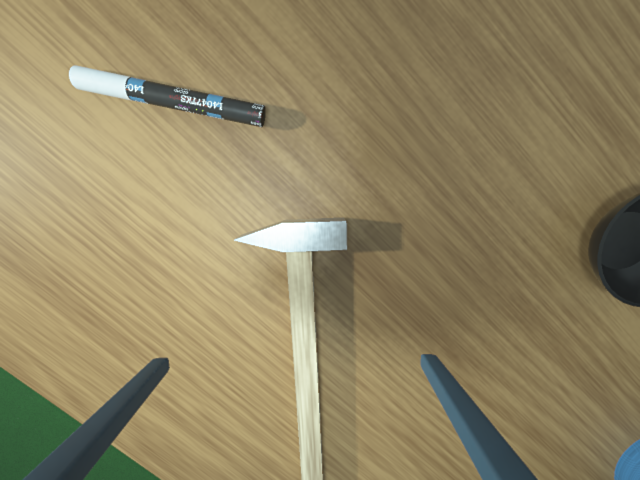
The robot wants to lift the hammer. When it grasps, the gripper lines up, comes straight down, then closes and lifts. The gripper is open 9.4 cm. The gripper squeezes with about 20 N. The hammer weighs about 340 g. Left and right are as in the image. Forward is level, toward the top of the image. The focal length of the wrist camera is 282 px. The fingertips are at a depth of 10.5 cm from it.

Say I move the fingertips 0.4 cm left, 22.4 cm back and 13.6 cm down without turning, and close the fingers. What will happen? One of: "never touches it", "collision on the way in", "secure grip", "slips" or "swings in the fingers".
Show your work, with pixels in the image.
Open fingertips: (260, 474) and (353, 473)
Their height above the table: 1.0 cm
Way in: clear.
The fingers overlap it by 0.7 cm from their tips.
Width at the pads: 2.0 cm
Once gripped, the pads press on it head-on.
Weight: about 340 g
Center of mass: (302, 259), 22.5 cm horizontally from the middle of where it's gripped
That's more twist than the pads can resist.
Answer: swings in the fingers
